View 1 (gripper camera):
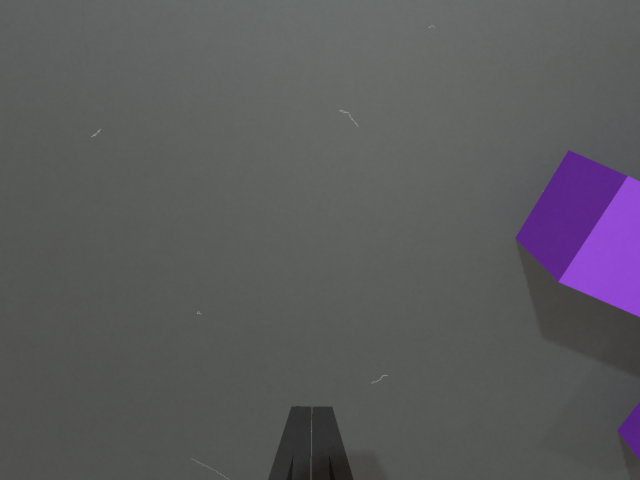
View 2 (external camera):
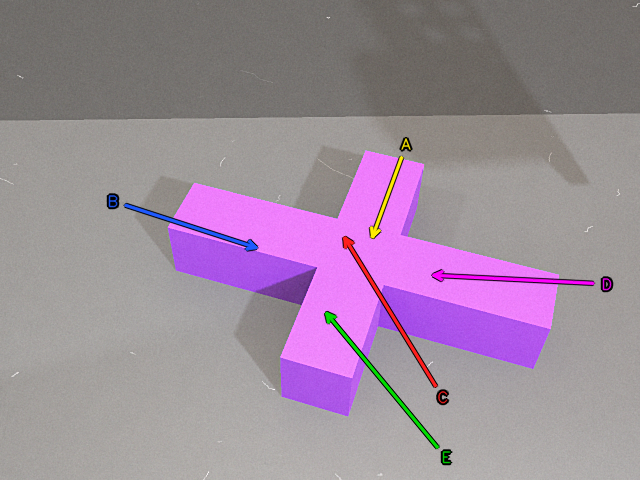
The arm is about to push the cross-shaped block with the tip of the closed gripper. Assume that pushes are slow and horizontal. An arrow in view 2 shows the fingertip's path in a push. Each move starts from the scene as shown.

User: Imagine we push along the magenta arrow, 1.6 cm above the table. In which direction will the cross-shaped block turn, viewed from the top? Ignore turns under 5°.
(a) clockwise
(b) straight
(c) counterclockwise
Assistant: a

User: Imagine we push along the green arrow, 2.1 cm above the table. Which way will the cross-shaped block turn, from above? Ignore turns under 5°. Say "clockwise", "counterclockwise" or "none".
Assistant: clockwise
